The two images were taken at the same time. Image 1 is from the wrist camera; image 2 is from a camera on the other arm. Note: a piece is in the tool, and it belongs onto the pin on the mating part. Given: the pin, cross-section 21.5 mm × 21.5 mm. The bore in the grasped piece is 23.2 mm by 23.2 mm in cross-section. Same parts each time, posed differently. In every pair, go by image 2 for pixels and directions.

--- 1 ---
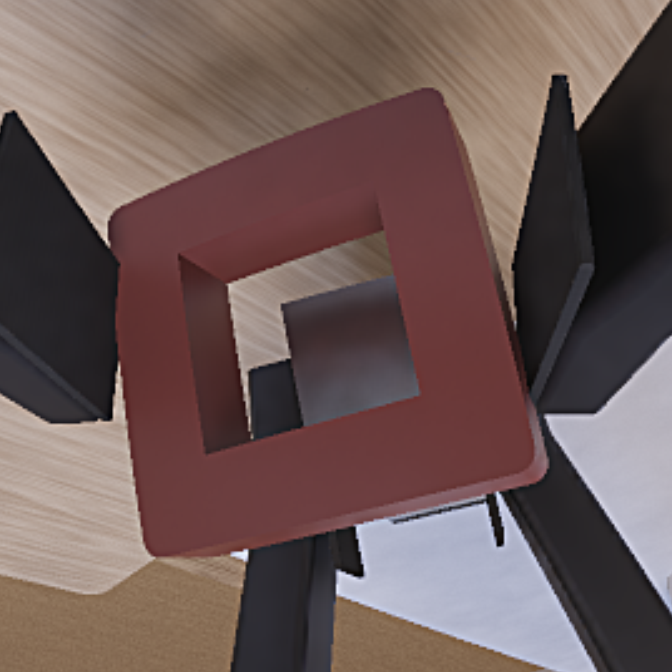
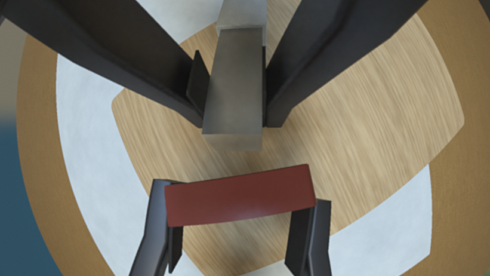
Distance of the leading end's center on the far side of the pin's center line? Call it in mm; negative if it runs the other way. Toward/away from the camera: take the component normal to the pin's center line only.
-2.6
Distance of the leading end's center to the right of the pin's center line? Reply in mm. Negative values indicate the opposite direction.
2.6
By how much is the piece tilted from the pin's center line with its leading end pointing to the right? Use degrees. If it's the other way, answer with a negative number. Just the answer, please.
-10
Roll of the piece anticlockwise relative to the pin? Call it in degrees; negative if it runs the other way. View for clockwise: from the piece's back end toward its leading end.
-1
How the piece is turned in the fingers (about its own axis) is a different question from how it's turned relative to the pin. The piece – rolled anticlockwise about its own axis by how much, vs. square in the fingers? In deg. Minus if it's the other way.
11
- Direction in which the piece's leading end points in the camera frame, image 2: [-0.17, -0.94, 0.29]
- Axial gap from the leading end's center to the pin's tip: 16.0 mm

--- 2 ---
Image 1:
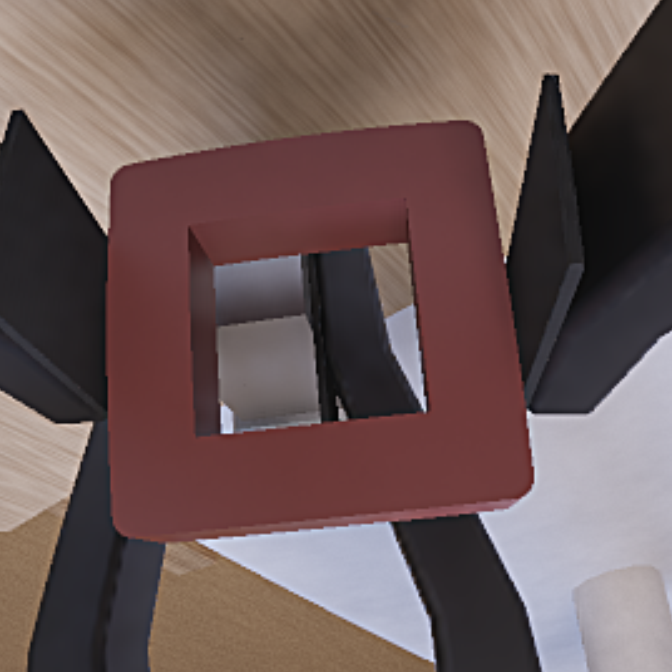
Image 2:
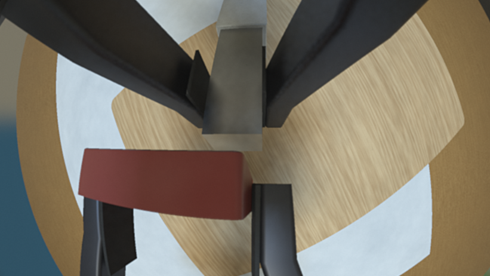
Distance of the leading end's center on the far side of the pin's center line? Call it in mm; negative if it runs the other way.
-15.4
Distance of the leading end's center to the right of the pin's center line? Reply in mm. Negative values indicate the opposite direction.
-18.3
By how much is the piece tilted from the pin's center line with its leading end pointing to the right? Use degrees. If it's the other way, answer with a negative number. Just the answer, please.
0
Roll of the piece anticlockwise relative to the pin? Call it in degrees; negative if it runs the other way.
-1
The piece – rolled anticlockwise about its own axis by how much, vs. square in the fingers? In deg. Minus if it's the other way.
5
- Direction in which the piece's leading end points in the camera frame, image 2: [0.00, -0.95, 0.31]
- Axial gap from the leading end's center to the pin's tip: 14.3 mm

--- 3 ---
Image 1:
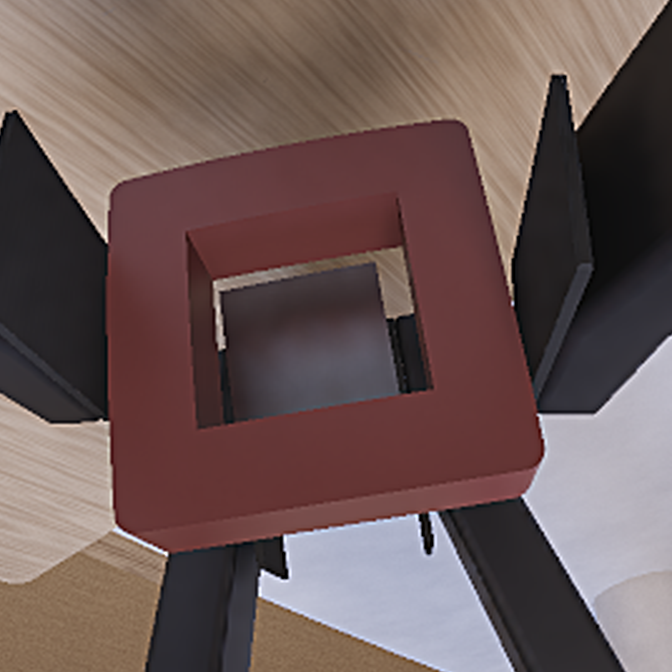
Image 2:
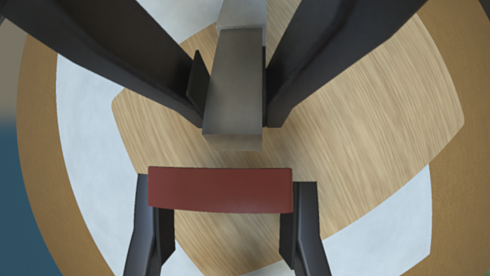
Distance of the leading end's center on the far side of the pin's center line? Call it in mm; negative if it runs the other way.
-3.4
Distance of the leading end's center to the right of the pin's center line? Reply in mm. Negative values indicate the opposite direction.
-2.8
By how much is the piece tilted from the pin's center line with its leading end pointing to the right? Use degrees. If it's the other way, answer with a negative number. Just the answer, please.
-2
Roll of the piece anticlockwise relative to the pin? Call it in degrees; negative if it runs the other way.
-1
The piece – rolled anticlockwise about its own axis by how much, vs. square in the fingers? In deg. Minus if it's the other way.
9
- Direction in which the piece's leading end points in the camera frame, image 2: [-0.01, -0.98, 0.19]
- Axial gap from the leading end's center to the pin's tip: 11.8 mm
